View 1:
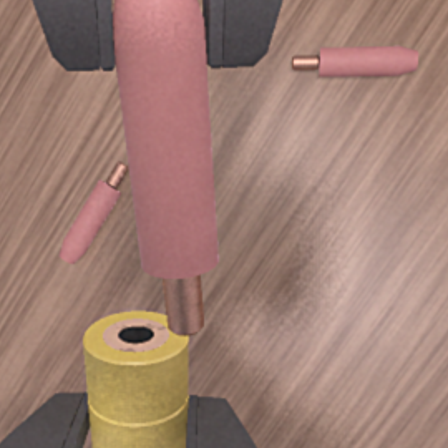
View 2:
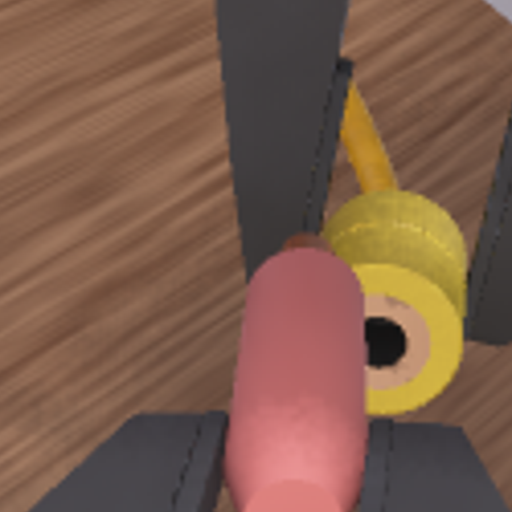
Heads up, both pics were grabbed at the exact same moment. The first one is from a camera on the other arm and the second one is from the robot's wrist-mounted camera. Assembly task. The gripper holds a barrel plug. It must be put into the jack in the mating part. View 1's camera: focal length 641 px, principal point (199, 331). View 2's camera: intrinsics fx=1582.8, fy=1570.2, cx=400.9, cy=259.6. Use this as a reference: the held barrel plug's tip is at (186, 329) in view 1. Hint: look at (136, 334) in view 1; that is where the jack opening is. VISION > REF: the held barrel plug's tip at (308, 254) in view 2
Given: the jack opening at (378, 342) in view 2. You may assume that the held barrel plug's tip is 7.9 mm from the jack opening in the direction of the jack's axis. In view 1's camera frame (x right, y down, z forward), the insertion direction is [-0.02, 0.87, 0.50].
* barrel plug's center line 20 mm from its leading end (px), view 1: (174, 200)
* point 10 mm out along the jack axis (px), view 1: (134, 281)
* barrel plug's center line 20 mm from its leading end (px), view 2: (303, 345)
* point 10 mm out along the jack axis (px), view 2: (371, 385)
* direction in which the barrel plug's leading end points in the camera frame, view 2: [-0.03, -0.40, 0.92]
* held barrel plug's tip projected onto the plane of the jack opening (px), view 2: (316, 226)
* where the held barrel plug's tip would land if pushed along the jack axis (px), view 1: (186, 374)
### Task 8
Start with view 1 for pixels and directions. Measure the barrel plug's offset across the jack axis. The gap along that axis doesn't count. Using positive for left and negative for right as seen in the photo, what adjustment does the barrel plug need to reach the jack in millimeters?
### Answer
+8.0 mm
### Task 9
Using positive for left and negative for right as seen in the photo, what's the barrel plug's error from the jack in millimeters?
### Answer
-8.0 mm
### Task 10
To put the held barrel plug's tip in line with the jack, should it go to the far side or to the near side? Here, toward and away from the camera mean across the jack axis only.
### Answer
far side
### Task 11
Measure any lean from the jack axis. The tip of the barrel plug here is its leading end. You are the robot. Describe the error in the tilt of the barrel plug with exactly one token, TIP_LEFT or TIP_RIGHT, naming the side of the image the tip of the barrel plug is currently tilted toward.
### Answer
TIP_RIGHT
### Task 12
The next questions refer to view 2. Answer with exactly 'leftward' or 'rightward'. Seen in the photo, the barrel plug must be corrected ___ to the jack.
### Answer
rightward
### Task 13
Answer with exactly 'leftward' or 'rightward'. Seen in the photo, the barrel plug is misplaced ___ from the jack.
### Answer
leftward
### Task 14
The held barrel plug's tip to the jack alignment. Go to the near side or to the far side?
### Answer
far side
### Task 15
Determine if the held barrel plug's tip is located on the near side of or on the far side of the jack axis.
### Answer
near side
